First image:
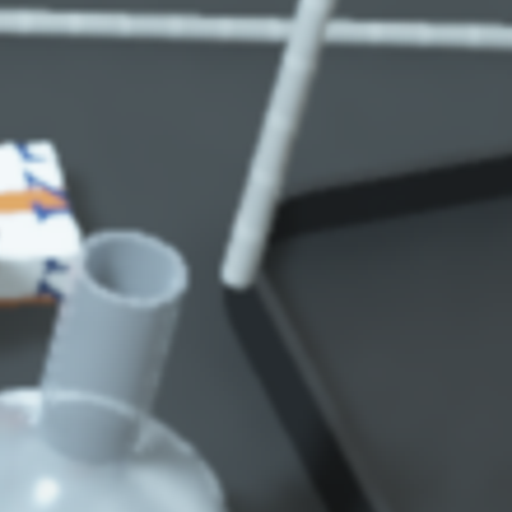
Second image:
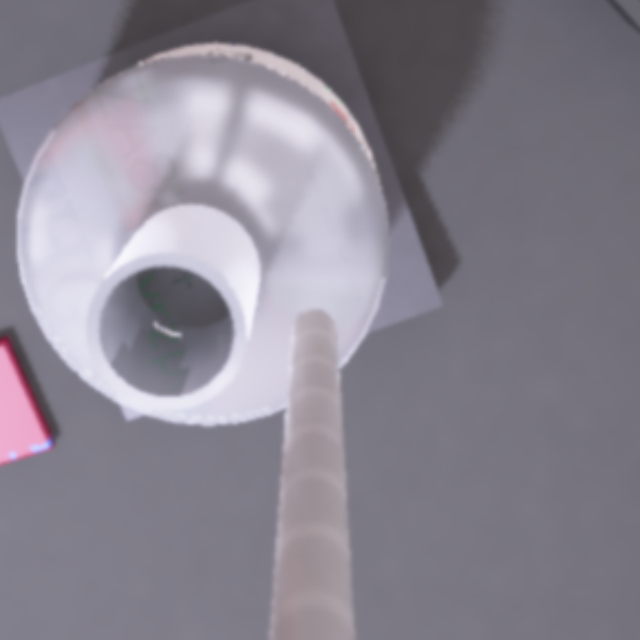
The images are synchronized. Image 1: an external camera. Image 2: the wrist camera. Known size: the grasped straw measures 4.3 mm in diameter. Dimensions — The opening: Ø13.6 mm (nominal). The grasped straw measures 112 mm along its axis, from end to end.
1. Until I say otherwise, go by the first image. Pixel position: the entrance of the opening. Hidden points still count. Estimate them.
[130, 267]
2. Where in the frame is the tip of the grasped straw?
[237, 276]
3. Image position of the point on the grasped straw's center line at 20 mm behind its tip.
[270, 163]
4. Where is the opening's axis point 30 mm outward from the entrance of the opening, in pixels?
[174, 97]
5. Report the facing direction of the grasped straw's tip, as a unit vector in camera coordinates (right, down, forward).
[-0.09, 0.70, 0.70]
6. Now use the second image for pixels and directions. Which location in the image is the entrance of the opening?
[166, 332]
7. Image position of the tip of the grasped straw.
[314, 330]
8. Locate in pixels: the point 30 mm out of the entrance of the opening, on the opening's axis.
[128, 422]
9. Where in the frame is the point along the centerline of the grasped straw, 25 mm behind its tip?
[314, 404]
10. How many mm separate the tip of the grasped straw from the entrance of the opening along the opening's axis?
4.6 mm
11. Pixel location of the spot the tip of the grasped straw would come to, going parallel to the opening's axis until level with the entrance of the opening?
[314, 319]
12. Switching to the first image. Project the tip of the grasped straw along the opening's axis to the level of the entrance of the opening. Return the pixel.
[230, 301]
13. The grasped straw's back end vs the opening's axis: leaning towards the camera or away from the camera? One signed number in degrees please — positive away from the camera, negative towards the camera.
0
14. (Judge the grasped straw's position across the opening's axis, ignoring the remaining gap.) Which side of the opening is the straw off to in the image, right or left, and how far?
Right, 14.7 mm
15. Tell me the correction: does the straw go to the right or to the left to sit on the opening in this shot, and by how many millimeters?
To the left, 14.7 millimeters
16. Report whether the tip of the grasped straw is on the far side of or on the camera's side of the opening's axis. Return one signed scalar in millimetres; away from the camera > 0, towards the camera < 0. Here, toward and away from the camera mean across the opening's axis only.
-1.6
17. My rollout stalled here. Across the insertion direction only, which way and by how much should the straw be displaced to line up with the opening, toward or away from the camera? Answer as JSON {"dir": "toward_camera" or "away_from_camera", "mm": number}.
{"dir": "away_from_camera", "mm": 1.6}
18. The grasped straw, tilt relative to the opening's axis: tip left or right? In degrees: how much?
0°
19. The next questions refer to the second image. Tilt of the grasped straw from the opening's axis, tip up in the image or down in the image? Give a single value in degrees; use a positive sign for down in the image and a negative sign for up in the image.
0
